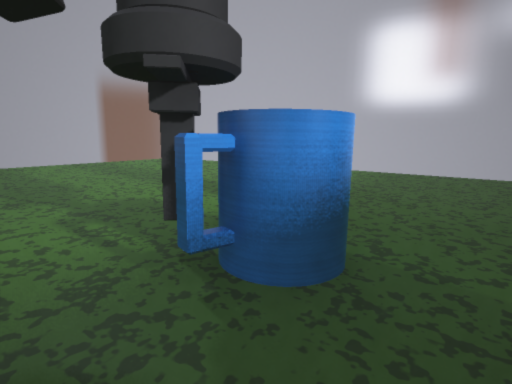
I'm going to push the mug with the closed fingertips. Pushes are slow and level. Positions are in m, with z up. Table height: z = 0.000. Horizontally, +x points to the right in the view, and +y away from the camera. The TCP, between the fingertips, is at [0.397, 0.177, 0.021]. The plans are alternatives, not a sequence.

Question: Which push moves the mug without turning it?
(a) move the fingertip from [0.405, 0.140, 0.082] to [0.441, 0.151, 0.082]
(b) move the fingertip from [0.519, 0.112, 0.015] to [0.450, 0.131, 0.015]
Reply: (a)

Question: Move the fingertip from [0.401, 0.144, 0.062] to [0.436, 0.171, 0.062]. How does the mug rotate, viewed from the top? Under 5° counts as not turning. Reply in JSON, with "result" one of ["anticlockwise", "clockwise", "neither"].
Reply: {"result": "clockwise"}

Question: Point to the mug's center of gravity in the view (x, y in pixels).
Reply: [275, 200]
